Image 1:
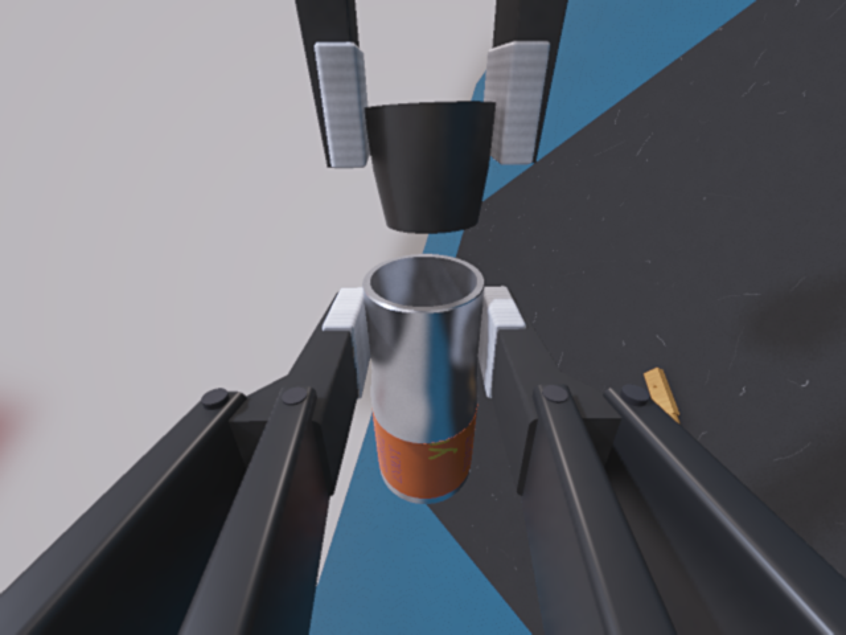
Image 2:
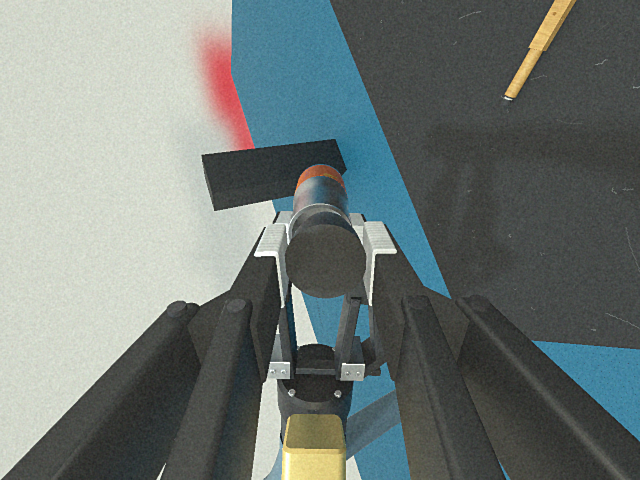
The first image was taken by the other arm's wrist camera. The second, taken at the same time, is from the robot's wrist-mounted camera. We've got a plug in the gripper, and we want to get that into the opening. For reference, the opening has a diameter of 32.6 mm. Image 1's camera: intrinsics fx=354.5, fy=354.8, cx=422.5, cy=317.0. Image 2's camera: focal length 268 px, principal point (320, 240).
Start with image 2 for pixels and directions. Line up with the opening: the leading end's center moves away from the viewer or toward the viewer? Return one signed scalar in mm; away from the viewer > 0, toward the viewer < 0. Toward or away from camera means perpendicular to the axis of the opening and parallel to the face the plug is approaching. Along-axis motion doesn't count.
6
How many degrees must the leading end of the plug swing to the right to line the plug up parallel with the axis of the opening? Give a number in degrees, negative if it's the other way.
-1
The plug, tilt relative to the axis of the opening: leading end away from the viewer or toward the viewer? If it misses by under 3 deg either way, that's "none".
away
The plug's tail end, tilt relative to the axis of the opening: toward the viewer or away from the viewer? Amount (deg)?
toward, 6 deg
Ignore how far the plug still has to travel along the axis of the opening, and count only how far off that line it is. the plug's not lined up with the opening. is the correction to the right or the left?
to the left
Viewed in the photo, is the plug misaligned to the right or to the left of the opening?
Right
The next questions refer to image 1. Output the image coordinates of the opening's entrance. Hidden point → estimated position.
(423, 278)
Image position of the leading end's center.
(432, 222)
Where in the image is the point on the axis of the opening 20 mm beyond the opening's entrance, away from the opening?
(423, 213)
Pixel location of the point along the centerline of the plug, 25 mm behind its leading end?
(429, 125)
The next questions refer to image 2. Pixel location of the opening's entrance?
(320, 234)
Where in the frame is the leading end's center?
(325, 237)
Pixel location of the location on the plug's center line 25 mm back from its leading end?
(325, 258)
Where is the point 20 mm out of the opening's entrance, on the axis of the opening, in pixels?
(320, 252)
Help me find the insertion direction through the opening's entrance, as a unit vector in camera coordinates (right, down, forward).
[0.01, -0.47, 0.88]
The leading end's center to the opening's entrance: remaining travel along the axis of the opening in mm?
15 mm
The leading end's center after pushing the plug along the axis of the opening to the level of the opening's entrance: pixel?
(325, 224)
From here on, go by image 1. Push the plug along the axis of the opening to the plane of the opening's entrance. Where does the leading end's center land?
(431, 269)
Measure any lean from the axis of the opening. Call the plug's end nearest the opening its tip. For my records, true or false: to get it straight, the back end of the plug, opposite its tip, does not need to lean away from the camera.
True
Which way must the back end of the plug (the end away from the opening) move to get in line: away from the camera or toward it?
Toward it
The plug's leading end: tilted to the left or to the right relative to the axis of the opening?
right
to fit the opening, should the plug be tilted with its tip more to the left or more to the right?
left
